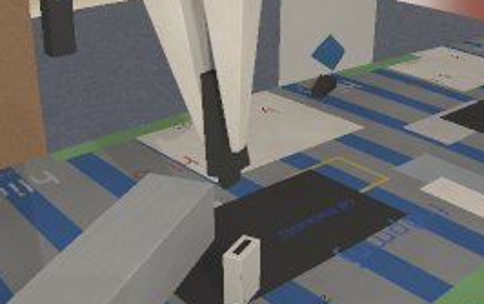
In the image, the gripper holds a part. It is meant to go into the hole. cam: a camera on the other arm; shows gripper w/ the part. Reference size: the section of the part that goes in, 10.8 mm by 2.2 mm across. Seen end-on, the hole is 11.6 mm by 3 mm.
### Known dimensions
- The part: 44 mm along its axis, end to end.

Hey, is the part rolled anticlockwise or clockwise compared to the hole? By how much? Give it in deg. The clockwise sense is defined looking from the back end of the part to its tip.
Unclear from this view: probably between 29.0° clockwise and 1.0° clockwise. I'd look again from closer, or from another side.

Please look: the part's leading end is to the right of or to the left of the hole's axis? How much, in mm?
4 mm left

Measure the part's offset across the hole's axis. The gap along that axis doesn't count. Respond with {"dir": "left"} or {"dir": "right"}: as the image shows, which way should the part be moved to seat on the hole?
{"dir": "right"}

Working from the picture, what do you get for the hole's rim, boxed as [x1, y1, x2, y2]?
[231, 238, 252, 254]

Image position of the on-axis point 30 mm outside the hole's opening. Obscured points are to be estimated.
(242, 177)

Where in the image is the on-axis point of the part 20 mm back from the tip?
(223, 134)

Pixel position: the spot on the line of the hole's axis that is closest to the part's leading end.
(242, 187)

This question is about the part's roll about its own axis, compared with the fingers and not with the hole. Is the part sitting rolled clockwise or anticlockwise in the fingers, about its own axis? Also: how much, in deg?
Can't tell exactly from this view: probably between 16.0° clockwise and 13.0° anticlockwise. I'd look again from closer, or from another side.

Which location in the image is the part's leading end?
(231, 185)

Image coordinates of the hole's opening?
(242, 246)

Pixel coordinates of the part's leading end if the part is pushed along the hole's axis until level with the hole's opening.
(231, 243)

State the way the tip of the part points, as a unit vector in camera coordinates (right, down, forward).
[0.13, 0.89, 0.44]

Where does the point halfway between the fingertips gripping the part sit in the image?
(225, 149)

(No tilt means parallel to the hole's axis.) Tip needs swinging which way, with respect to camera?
Away from the camera.

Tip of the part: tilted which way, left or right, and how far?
7.5° to the right

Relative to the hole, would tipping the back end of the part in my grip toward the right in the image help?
Yes
